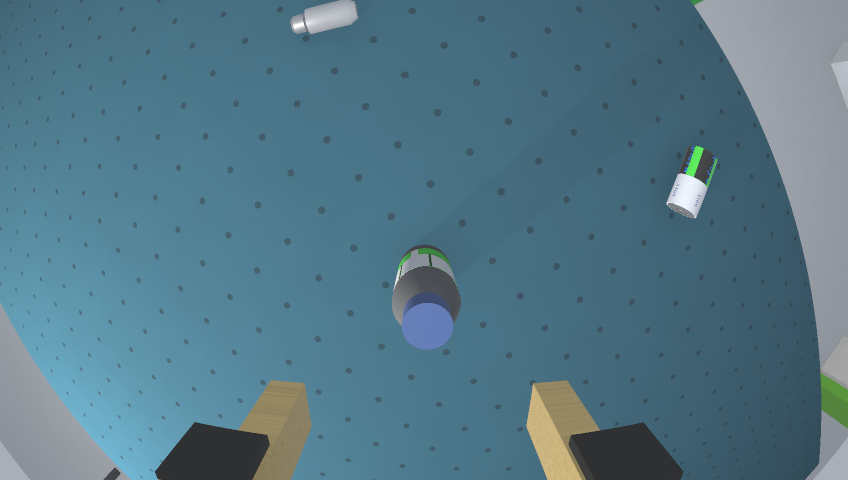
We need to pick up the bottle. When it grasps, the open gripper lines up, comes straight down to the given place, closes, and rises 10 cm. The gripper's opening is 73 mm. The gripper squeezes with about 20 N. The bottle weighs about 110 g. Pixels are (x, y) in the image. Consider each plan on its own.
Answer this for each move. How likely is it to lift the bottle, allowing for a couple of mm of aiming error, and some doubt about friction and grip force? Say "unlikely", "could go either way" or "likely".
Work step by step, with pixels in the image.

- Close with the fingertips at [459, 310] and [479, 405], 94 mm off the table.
Way in: a finger hits the bottle at [450, 330].
Answer: unlikely

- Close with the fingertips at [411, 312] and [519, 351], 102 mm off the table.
Way in: a finger hits the bottle at [408, 310].
Answer: unlikely

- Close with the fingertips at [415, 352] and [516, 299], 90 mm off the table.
Way in: clear.
The fingers overlap it by 7 mm from their tips.
They only catch its edge, so the first finger pushes it aside.
Answer: unlikely

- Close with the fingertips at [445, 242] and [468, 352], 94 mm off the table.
Way in: clear.
The fingers overlap it by 27 mm from their tips.
They meet a corner or a slope.
That's too steep for friction to hold.
Answer: unlikely

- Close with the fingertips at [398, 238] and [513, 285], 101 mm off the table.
Way in: clear.
Between the pads: nothing. They close 13 mm to the side of it.
Answer: unlikely

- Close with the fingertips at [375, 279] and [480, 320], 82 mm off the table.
Way in: clear.
The fingers overlap it by 39 mm from their tips.
Width at the pads: 43 mm
Once gripped, the pads press on it head-on.
Weight: about 110 g
Center of mass: [425, 289], 2 mm horizontally from the middle of where it's gripped
The pads can hold that.
Answer: likely
